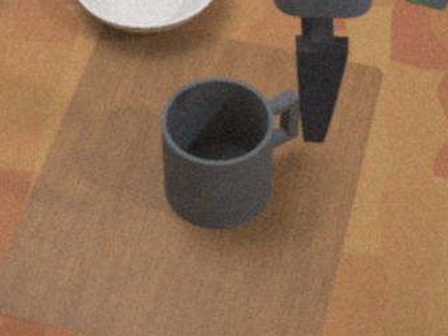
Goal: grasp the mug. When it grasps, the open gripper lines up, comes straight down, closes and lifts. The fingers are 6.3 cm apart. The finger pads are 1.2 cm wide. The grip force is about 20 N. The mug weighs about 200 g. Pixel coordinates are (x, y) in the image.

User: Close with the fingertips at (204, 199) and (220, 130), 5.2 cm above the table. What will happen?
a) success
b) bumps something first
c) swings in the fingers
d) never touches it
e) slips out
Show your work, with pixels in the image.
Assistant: Way in: clear.
The fingers overlap it by 2.6 cm from their tips.
Width at the pads: 0.3 cm
Once gripped, the pads press on it head-on.
Weight: about 200 g
Center of mass: (224, 155), 4.3 cm horizontally from the middle of where it's gripped
The pads can hold that.
Answer: a
